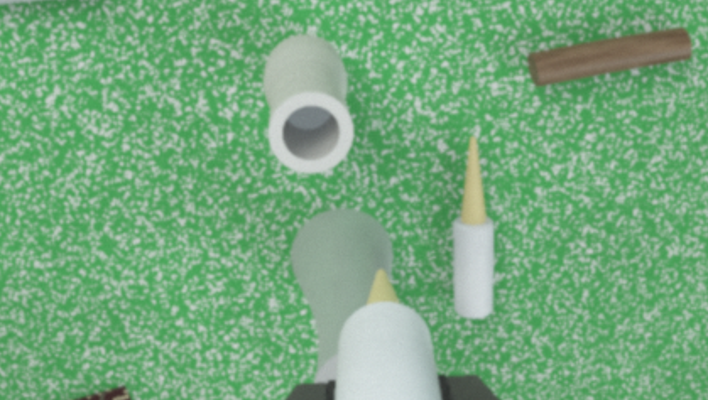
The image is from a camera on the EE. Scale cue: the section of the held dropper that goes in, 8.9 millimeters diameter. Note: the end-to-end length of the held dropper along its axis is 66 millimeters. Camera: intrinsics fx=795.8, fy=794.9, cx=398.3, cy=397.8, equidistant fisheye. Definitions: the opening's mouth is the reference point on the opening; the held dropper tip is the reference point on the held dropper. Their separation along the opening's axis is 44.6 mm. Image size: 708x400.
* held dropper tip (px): (381, 273)
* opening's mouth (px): (311, 133)
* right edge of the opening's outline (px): (339, 127)
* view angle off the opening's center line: 15 deg
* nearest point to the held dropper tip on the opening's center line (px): (318, 194)
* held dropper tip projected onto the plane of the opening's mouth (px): (360, 196)
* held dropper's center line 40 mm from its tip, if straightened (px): (412, 388)
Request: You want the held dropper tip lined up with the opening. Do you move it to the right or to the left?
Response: left
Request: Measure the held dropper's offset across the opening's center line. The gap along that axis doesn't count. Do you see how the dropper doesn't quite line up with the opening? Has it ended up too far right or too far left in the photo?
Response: It's ended up too far right.
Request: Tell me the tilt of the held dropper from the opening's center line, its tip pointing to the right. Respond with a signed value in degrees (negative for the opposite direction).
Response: 4
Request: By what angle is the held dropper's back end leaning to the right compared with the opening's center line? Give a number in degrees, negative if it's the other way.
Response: -4
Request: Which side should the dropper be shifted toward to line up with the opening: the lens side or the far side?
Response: the lens side
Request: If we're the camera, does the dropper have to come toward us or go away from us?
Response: toward us
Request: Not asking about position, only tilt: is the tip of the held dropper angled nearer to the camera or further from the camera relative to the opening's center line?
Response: further
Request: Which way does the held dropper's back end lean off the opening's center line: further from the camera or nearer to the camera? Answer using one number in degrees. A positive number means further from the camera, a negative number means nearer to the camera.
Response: -5
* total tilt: 7 deg
